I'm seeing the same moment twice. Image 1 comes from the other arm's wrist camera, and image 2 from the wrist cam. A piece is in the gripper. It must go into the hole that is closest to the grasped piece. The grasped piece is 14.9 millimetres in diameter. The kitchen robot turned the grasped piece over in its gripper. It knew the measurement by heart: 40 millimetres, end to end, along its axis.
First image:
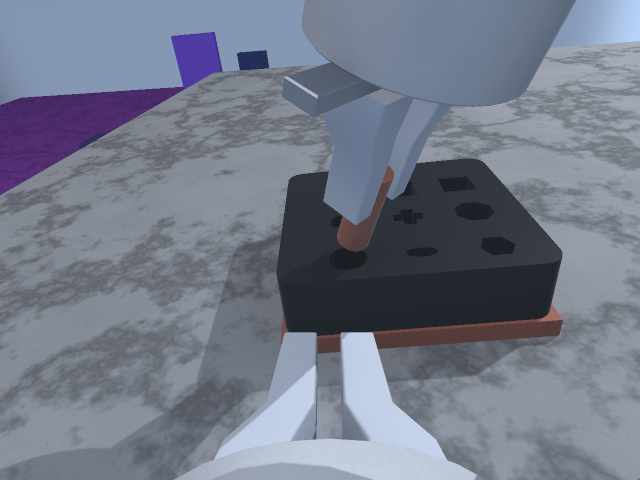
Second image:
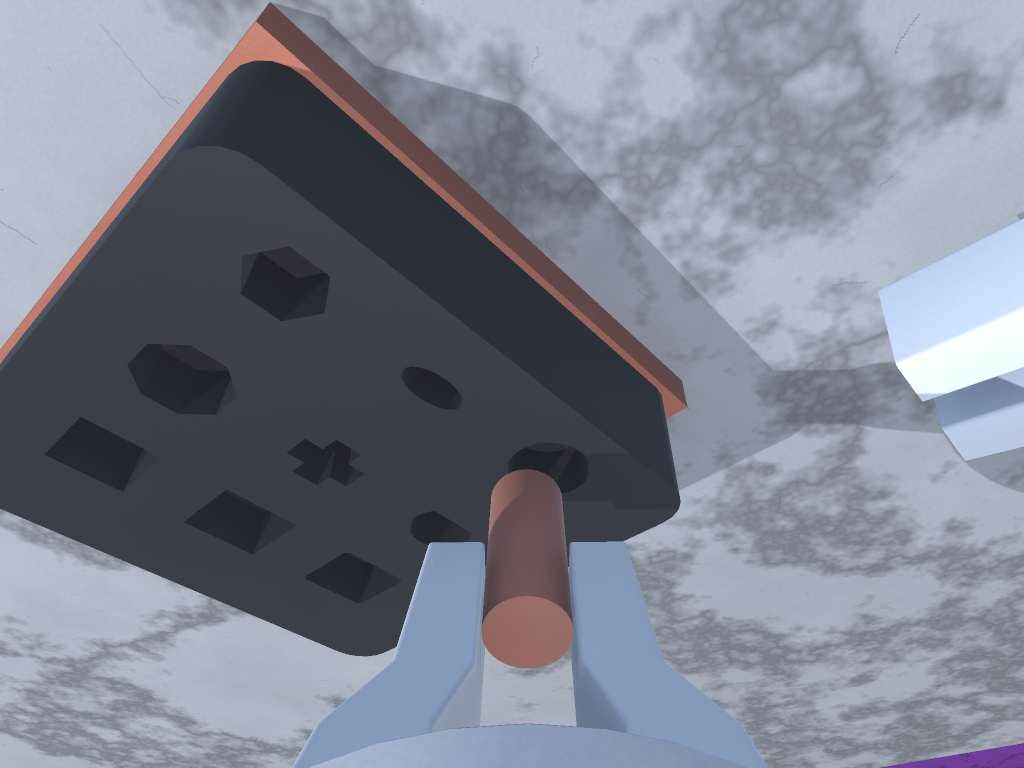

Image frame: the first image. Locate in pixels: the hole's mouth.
[347, 258]

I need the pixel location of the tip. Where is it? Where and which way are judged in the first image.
[352, 239]

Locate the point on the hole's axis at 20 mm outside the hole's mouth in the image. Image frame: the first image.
[345, 220]

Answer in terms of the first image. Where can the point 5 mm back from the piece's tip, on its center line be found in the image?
[355, 231]

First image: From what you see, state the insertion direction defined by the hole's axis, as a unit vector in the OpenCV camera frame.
[0.10, 0.85, 0.52]

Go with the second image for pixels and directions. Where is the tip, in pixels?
[526, 500]

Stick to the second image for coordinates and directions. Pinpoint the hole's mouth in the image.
[548, 470]

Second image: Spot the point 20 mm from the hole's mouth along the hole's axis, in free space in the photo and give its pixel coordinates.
[550, 549]

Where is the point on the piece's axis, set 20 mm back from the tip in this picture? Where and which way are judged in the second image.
[526, 558]

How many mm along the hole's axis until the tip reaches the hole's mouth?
7.8 mm

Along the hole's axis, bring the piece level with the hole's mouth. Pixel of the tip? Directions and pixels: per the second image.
[526, 471]

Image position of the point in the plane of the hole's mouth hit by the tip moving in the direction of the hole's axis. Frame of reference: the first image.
[353, 253]

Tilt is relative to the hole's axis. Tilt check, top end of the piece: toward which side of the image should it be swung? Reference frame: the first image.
Left

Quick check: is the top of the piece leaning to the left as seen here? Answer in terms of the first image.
No.

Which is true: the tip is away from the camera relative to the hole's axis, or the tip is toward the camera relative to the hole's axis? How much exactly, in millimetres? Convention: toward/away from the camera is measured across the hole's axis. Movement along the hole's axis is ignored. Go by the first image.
3.8 mm away

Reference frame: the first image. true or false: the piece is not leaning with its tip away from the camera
false

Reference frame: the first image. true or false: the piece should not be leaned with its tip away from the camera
true

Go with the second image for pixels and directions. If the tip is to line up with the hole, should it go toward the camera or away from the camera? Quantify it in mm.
0.3 mm toward
